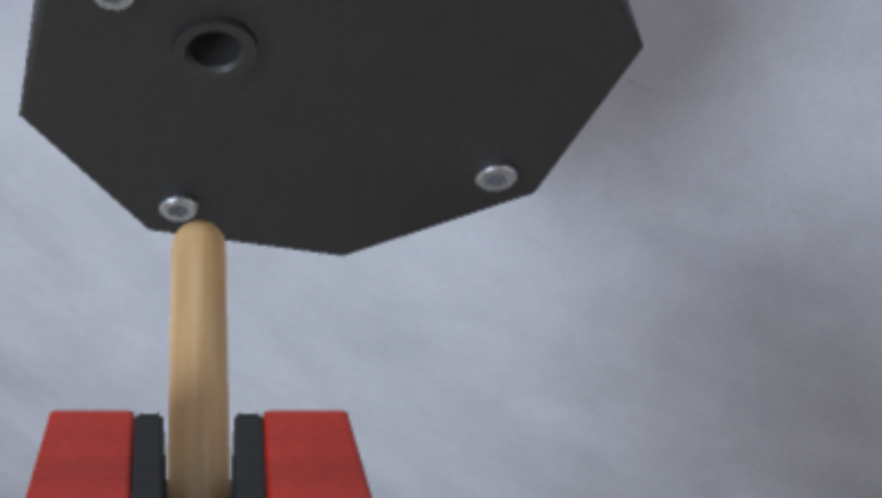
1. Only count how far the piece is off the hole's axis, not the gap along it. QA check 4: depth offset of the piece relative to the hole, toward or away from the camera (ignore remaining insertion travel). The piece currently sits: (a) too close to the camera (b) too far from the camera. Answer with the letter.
b
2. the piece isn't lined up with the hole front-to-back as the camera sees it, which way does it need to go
forward, toward the camera
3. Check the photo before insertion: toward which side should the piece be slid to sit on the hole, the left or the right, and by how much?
The right, 1.7 mm
